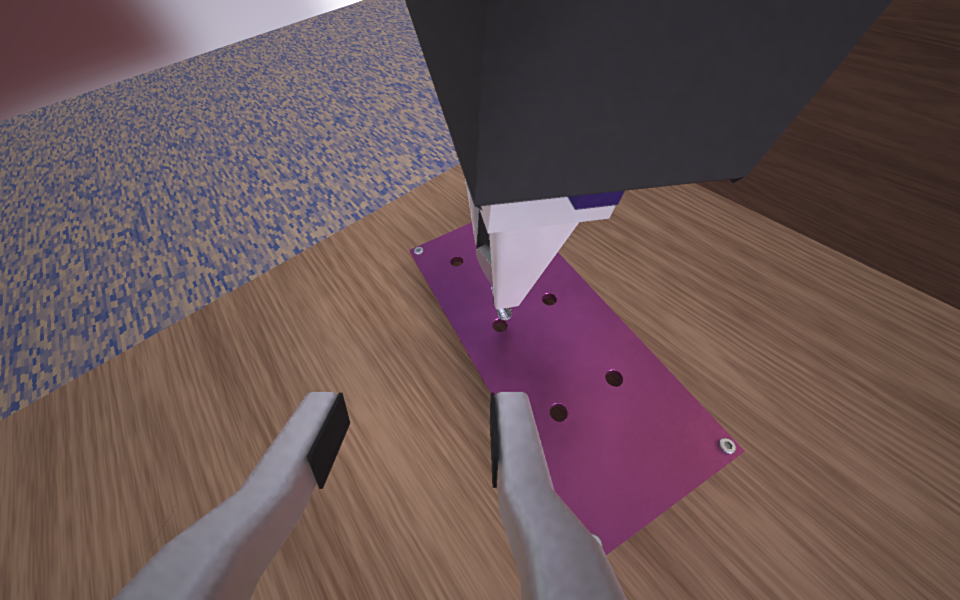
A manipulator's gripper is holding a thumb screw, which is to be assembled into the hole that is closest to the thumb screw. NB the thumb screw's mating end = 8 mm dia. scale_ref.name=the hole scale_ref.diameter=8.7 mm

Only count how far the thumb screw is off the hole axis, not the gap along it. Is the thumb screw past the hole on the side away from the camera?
Yes

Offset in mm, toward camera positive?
-1.1 mm

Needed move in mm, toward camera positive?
1.1 mm

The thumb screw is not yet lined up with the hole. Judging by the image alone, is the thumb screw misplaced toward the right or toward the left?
Toward the right
